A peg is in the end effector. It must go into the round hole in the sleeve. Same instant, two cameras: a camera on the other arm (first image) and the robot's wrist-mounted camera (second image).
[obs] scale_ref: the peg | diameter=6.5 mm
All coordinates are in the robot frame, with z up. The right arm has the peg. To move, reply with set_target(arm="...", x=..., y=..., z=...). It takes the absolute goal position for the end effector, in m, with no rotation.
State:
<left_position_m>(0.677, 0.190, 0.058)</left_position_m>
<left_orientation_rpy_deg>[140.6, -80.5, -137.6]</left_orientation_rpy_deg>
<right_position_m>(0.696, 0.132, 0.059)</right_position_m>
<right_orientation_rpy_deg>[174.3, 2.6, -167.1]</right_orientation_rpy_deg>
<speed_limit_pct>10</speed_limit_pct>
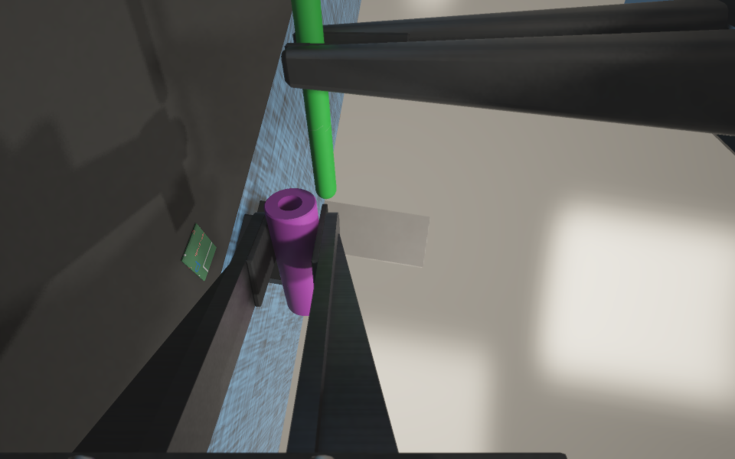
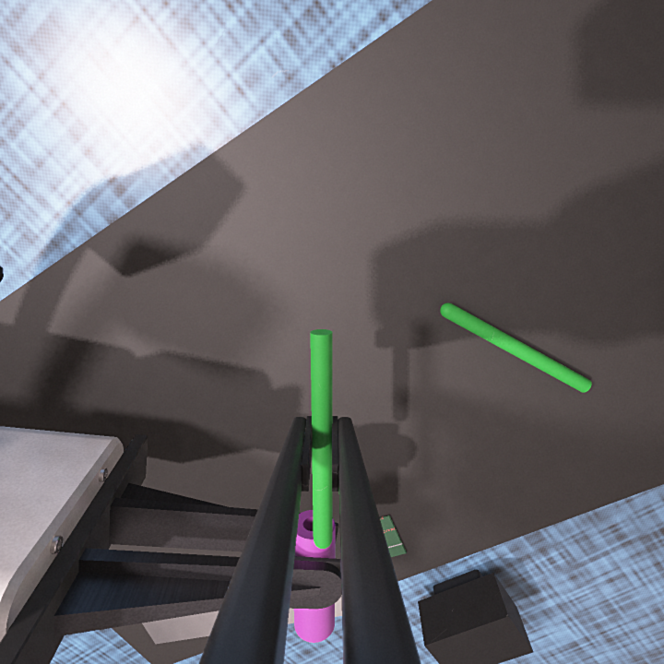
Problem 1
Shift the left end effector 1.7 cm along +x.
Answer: set_target(arm="left", x=0.694, y=0.190, z=0.058)
